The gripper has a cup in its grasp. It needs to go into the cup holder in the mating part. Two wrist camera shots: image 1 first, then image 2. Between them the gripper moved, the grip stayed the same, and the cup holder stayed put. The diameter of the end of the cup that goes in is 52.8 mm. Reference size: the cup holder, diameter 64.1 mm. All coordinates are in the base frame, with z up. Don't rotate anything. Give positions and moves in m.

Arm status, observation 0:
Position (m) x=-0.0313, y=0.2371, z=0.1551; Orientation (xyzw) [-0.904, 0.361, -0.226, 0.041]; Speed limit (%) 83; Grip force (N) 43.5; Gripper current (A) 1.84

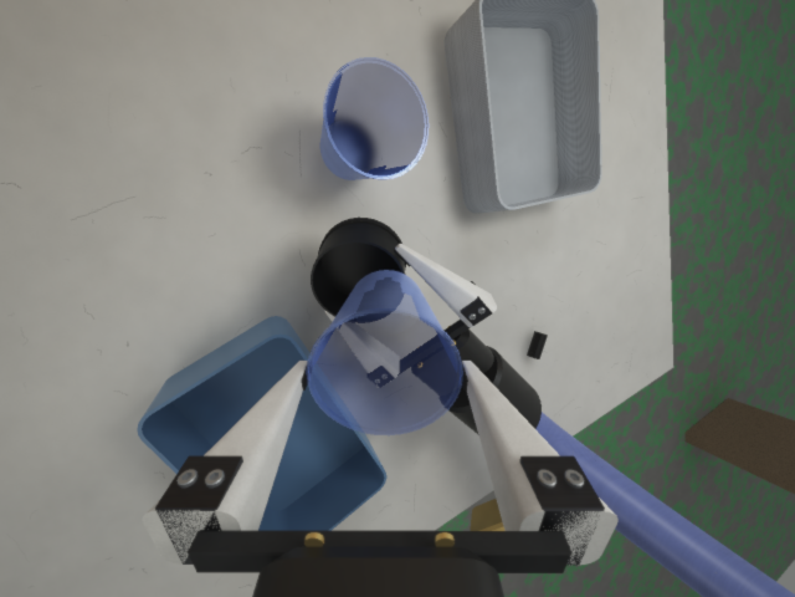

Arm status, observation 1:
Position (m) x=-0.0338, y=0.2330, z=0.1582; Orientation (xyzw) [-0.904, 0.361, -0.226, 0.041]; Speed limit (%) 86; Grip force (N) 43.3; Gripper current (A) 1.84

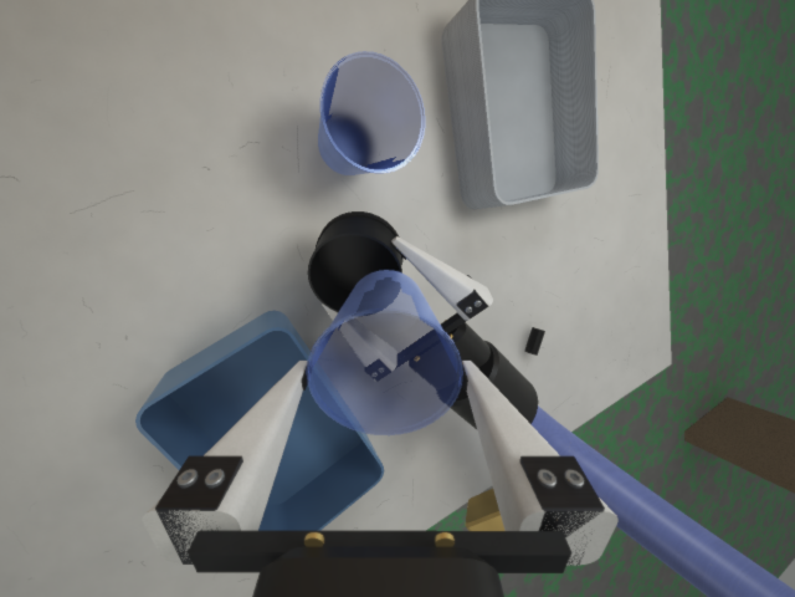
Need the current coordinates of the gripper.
x=-0.0338, y=0.2330, z=0.1582
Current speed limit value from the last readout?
86%
